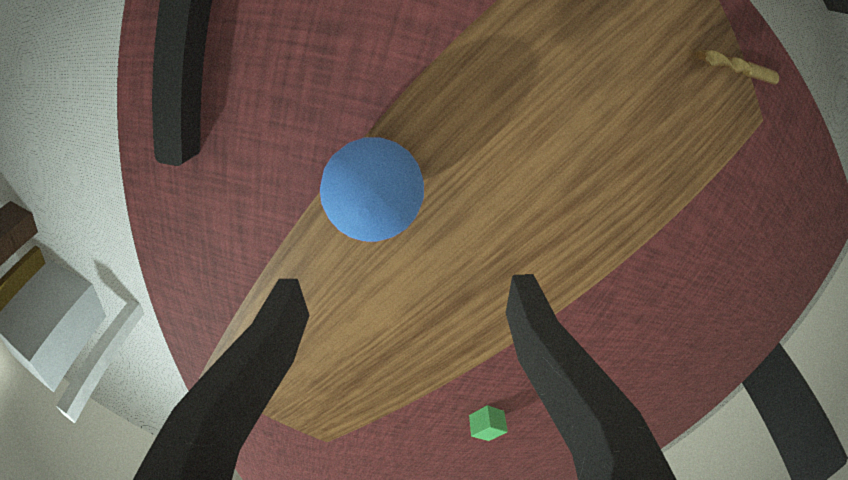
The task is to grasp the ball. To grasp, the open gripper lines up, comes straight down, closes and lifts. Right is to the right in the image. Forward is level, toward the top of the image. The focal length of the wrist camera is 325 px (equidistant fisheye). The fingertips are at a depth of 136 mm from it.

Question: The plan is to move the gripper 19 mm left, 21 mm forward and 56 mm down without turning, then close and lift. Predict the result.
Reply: It's held firmly, and lifts cleanly.

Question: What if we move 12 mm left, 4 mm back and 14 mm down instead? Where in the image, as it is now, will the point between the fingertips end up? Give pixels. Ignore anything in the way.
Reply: (379, 285)

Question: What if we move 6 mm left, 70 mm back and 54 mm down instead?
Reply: (403, 321)

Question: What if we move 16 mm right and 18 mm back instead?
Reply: (440, 326)

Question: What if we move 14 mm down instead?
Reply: (405, 278)

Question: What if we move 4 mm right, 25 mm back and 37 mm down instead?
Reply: (414, 287)

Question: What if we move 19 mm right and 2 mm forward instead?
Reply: (449, 294)

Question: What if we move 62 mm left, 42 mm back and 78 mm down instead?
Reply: (325, 268)

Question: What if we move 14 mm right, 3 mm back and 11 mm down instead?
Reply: (436, 286)
